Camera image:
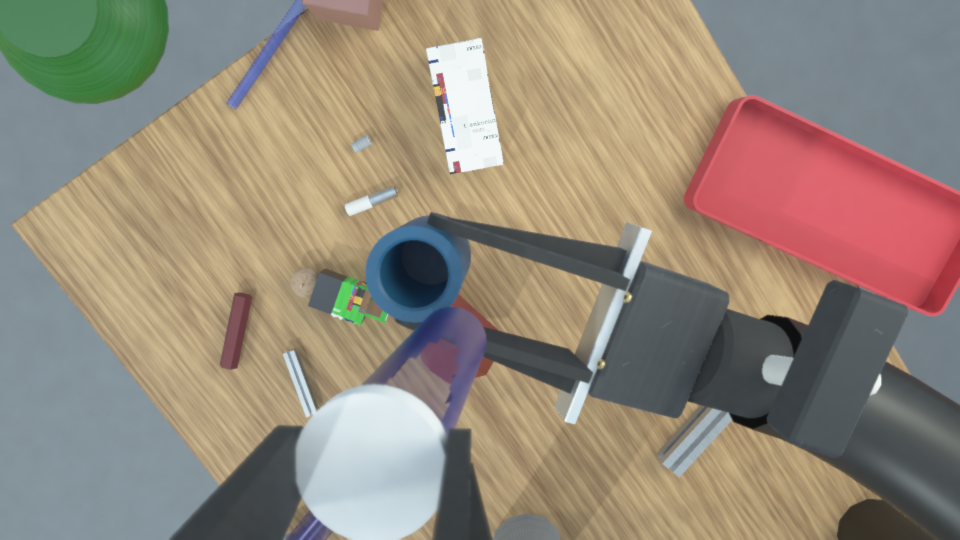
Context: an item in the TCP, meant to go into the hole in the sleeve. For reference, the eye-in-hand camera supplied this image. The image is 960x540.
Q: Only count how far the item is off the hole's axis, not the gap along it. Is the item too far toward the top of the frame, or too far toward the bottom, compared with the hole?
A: Too far toward the bottom
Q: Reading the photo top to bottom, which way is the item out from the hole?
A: Toward the bottom
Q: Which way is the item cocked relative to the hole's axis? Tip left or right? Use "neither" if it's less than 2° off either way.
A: Right
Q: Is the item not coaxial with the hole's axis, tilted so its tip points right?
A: Yes
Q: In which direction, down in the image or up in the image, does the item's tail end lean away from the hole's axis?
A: Up
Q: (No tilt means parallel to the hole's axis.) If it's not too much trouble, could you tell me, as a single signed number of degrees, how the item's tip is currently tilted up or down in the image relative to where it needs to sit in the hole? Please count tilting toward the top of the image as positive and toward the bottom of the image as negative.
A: -2°
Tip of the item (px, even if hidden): (452, 340)
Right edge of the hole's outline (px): (448, 275)
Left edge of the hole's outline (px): (379, 274)
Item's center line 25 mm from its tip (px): (443, 354)
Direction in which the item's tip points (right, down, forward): [0.10, -0.11, 0.99]
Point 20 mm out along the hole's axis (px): (406, 282)
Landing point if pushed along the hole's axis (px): (454, 334)
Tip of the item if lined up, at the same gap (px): (410, 278)
